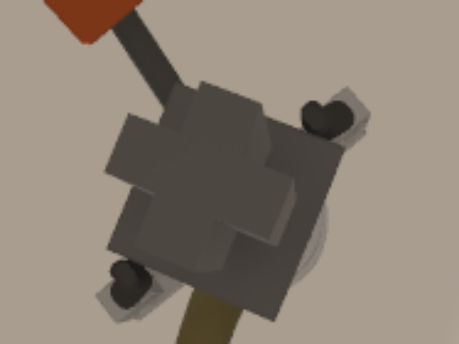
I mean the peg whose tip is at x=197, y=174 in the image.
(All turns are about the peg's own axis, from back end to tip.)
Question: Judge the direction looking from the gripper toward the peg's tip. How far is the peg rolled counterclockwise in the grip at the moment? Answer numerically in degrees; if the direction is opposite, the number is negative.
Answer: -28
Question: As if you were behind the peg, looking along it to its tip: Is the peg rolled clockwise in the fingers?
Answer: Yes
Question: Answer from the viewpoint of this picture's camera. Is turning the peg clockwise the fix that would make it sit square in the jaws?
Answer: Yes
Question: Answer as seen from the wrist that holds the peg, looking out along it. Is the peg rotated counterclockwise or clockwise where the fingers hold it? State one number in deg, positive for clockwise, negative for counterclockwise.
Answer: 28
